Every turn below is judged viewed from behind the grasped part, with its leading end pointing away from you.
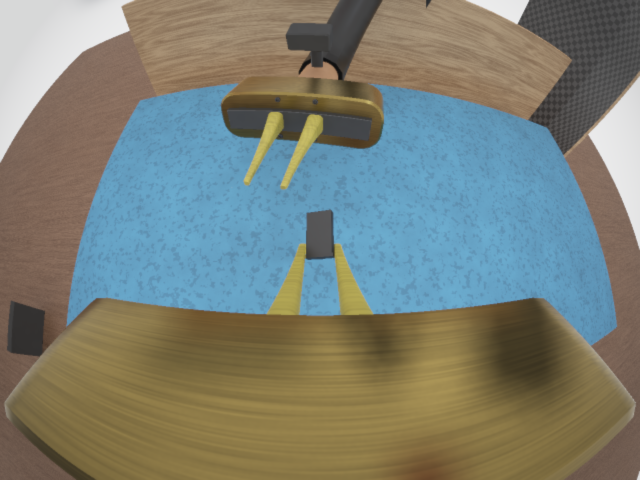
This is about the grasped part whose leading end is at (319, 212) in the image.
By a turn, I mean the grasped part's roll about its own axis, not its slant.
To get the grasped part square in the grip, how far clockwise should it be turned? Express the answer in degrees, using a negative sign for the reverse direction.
20

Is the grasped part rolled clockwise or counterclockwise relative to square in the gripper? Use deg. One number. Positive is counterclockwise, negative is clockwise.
20

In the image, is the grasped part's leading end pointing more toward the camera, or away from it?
away
